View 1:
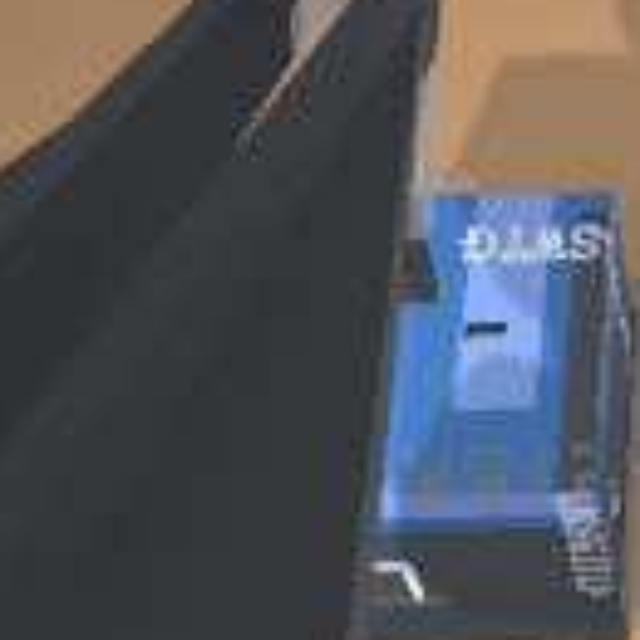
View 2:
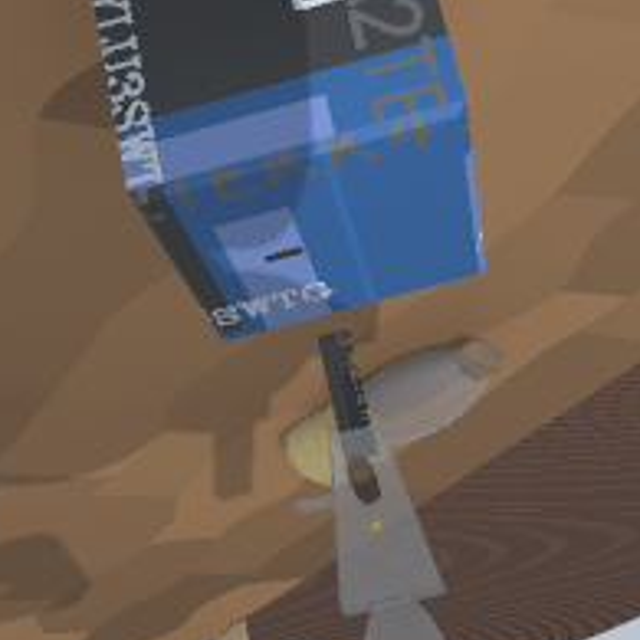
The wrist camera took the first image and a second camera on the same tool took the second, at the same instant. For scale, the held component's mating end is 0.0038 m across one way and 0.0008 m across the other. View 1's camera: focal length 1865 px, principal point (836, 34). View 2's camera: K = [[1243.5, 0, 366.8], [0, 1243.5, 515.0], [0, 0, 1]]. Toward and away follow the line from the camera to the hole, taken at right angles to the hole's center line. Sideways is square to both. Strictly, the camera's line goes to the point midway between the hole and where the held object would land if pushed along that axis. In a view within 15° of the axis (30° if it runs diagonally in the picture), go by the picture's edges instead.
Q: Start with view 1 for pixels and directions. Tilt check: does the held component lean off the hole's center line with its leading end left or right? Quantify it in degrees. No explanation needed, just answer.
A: Left, 2°
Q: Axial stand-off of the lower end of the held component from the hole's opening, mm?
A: 14 mm
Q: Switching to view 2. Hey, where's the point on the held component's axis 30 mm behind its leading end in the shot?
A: (389, 582)
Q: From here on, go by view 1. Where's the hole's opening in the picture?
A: (485, 329)
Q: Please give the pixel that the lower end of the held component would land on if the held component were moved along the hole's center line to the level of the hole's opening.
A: (443, 368)
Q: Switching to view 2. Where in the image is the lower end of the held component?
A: (333, 333)
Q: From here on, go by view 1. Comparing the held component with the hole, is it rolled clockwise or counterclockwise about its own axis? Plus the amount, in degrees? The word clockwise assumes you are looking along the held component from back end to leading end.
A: Unclear from this view: somewhere between 20° clockwise and 19° counterclockwise. A closer look or another angle would help.
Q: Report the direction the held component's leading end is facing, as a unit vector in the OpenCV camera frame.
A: [0.00, 0.71, 0.71]
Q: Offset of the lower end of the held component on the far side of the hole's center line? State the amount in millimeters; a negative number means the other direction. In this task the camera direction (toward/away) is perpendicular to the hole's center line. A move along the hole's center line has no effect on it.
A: -3
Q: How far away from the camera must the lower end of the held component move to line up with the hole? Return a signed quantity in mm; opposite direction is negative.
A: +3
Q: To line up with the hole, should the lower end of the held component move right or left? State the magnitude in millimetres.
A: Right, 6 mm
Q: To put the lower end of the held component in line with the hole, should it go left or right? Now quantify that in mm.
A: Right, 6 mm
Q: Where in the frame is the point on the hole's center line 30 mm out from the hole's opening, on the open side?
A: (441, 173)
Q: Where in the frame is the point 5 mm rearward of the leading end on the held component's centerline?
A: (413, 270)
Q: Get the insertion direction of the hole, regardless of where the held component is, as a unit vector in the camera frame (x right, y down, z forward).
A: [0.00, 0.65, 0.76]
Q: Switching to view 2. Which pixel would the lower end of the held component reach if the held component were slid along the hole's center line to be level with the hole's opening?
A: (308, 226)
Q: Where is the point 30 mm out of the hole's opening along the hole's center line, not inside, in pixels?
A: (333, 479)
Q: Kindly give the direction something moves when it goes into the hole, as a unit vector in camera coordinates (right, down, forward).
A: [-0.21, -0.93, 0.29]
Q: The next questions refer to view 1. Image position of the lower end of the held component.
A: (421, 299)
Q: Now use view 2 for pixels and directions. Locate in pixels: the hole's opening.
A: (284, 254)
